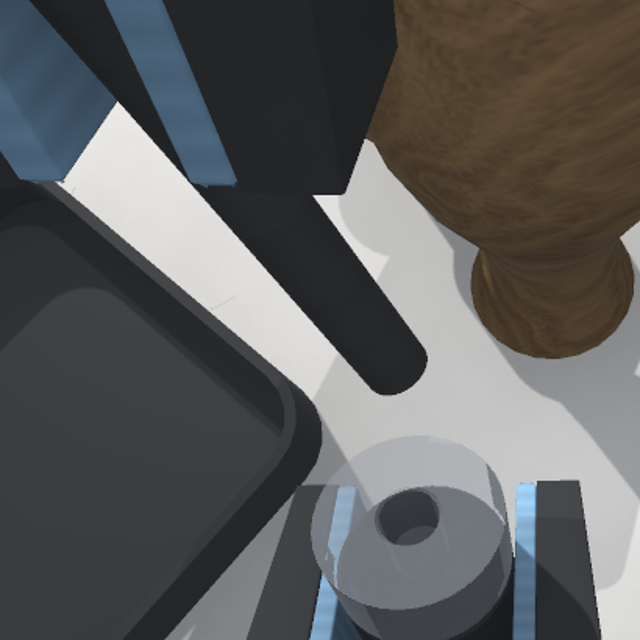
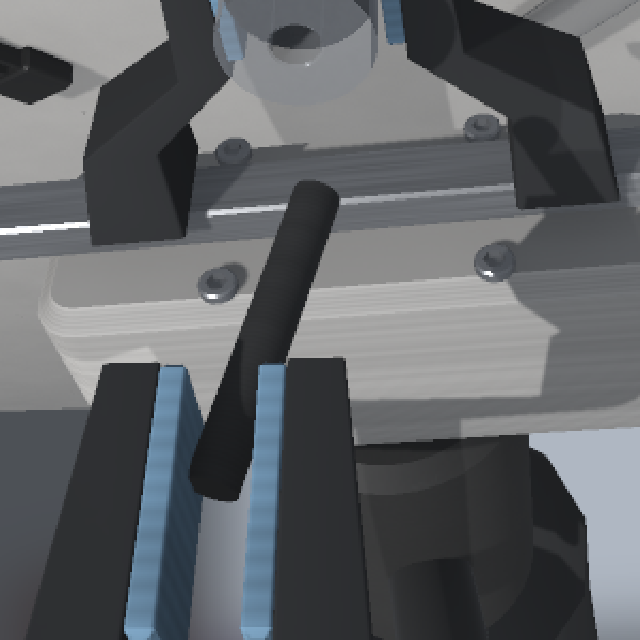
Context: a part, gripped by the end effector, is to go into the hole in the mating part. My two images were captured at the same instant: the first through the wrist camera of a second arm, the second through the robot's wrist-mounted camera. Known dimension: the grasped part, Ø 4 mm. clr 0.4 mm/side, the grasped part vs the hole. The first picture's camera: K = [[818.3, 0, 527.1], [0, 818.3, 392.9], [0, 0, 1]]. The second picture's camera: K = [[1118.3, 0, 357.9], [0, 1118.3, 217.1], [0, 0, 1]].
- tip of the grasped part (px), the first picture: (396, 367)

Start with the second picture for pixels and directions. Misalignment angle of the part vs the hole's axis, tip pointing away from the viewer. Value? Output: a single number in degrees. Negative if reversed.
-6
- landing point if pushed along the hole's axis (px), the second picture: (322, 44)
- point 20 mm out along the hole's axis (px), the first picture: (350, 353)
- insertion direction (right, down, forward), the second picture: [0.00, -0.77, 0.64]
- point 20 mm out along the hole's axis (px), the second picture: (285, 208)
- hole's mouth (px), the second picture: (295, 46)
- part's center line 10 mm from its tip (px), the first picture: (309, 257)
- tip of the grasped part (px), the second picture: (317, 195)
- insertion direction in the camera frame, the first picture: [0.06, 0.60, 0.80]
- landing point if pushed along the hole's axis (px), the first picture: (440, 517)
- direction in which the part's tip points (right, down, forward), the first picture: [0.32, 0.53, 0.78]
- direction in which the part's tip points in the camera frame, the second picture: [0.26, -0.79, 0.55]

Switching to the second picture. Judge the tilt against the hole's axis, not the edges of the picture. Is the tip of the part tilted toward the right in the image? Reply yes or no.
yes

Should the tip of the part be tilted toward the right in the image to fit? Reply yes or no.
no

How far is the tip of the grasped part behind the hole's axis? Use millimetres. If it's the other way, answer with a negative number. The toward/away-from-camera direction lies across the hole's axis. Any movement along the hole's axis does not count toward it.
-0.4
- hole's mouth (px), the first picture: (408, 516)
